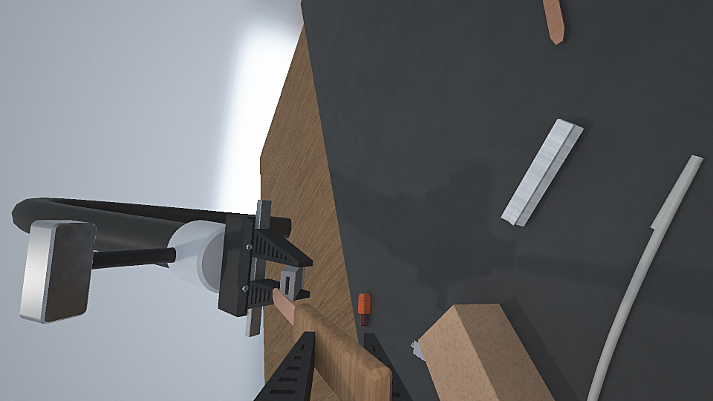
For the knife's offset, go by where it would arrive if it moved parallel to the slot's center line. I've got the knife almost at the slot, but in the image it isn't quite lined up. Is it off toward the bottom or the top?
bottom
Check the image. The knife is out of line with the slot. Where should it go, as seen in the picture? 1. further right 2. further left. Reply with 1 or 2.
1
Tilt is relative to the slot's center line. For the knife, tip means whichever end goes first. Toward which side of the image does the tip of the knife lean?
Left
